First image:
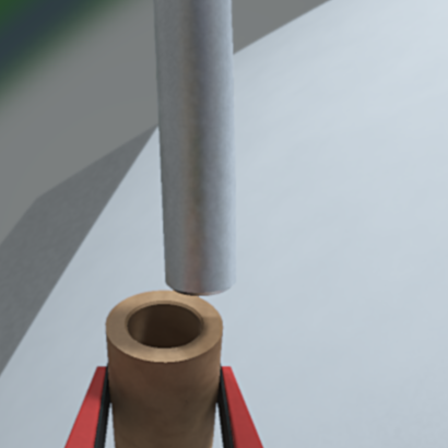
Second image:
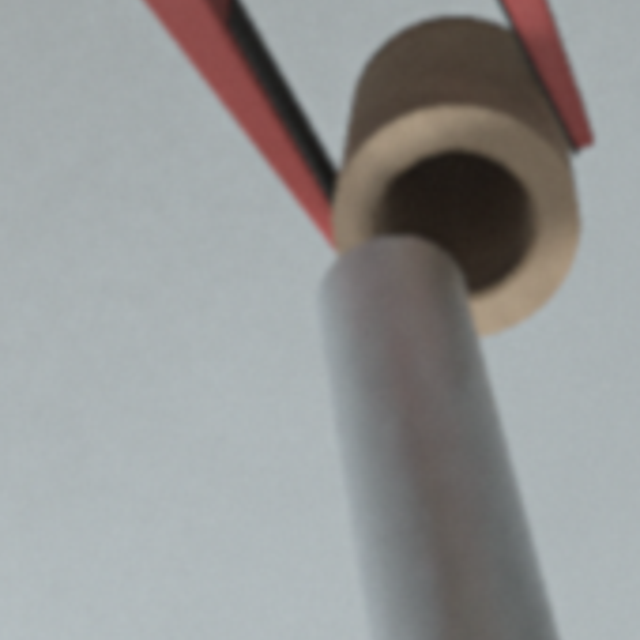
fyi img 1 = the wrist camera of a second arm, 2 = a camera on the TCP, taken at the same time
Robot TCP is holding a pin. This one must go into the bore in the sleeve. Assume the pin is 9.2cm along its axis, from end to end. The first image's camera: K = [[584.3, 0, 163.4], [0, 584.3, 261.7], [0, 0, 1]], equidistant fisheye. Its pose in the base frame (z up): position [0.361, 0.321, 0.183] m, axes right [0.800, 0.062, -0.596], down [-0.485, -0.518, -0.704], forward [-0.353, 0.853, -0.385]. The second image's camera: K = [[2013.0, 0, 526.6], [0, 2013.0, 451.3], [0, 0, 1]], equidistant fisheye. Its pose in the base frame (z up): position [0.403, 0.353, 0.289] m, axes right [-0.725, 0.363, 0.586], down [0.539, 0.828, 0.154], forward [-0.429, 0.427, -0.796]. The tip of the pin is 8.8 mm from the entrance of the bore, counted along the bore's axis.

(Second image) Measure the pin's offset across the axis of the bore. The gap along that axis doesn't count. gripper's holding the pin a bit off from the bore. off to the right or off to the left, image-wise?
to the left
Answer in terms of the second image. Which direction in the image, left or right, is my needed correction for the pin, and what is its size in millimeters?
Right, 6 mm
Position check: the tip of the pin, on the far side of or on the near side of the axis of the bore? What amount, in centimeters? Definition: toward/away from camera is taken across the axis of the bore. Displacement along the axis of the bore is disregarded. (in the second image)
0.4 cm to the far side
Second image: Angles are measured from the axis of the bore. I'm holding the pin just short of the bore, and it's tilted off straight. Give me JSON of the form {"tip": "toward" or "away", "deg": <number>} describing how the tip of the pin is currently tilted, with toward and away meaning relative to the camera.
{"tip": "toward", "deg": 11}
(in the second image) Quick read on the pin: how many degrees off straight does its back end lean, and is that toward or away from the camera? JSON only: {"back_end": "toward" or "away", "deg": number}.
{"back_end": "away", "deg": 11}
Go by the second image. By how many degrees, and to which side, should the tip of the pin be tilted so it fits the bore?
9° to the right
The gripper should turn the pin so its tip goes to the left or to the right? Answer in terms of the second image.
So the tip goes to the right.
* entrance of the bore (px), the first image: (164, 323)
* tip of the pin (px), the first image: (200, 285)
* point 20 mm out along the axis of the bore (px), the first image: (164, 235)
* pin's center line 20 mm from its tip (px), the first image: (198, 183)
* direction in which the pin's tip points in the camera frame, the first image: [0.04, 0.95, 0.30]
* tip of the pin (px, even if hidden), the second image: (389, 293)
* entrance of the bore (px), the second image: (456, 225)
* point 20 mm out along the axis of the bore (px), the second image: (456, 305)
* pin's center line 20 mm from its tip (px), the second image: (417, 422)
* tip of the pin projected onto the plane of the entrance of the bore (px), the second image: (392, 259)
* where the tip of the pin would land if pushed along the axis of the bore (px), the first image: (199, 321)
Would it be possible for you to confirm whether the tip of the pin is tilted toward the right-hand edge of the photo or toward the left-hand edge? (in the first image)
It is tilted toward the right-hand edge.
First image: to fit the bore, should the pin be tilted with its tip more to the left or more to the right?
left
